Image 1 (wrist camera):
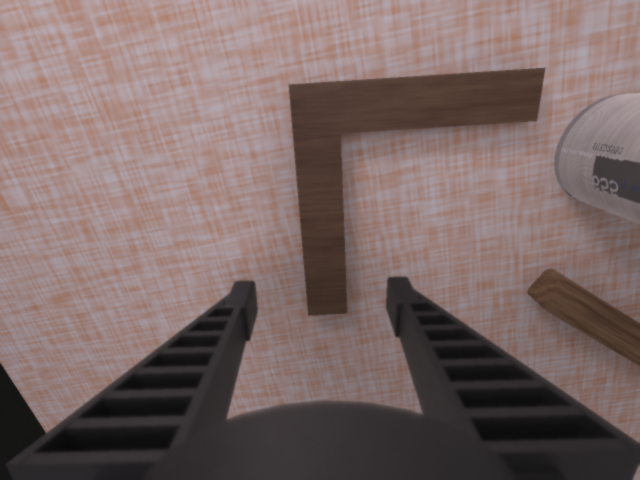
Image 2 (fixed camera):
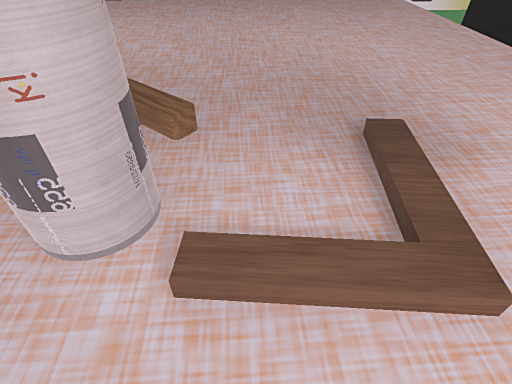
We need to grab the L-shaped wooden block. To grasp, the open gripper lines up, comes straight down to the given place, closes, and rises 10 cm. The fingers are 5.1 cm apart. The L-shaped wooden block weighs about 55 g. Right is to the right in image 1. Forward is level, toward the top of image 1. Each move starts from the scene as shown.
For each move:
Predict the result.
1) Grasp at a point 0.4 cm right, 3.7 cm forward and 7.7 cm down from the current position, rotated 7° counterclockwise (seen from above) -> The fingers miss it, and close on air.
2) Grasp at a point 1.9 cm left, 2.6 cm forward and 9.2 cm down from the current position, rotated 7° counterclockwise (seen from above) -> A finger hits the L-shaped wooden block on the way in.
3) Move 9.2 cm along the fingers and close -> It's held firmly, and lifts cleanly.
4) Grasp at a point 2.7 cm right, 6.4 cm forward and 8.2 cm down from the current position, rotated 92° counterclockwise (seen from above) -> The fingers miss it, and close on air.
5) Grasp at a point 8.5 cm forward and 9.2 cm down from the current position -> A finger hits the L-shaped wooden block on the way in.
